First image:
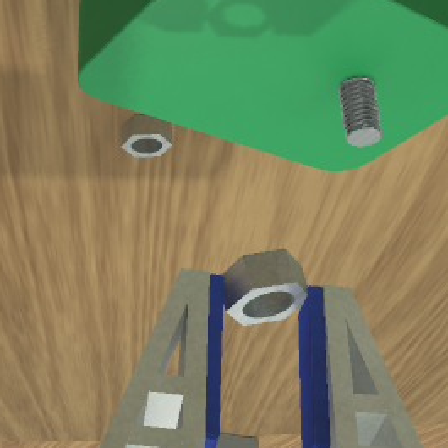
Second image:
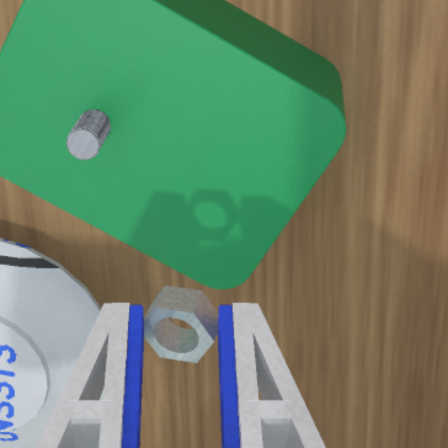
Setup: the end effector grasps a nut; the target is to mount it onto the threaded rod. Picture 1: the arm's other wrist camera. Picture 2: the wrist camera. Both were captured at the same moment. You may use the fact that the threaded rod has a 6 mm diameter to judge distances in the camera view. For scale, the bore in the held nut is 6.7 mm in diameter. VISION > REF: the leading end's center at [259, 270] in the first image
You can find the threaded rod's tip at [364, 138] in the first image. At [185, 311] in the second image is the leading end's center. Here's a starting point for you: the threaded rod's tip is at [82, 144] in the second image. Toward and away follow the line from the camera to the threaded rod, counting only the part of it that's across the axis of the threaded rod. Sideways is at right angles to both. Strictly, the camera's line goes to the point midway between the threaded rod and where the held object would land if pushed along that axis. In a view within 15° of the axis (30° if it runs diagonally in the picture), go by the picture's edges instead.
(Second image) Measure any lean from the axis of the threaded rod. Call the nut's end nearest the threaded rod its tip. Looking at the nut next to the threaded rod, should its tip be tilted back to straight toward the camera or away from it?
Its tip should be tilted back away from the camera.
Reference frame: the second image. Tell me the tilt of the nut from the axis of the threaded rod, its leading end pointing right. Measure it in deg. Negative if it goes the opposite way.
5
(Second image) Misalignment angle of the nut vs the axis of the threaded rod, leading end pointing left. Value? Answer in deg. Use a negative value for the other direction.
-5
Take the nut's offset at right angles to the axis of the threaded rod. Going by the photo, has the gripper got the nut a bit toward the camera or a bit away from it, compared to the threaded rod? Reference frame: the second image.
A bit away from the camera, 5.5 mm.
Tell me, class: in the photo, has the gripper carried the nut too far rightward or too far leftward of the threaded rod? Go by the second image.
It has carried it too far rightward.
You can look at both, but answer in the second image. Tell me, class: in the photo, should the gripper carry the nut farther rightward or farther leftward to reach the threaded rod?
It should carry it farther leftward.
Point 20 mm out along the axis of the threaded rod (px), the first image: [380, 255]
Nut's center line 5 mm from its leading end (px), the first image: [268, 304]
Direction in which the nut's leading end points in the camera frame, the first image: [-0.24, -0.79, 0.57]
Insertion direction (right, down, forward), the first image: [-0.08, -0.87, 0.48]
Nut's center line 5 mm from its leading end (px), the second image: [176, 335]
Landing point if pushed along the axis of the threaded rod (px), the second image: [205, 222]
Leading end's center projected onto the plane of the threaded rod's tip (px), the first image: [244, 86]
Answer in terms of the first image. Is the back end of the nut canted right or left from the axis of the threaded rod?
Right
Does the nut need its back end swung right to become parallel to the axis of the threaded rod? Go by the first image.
No
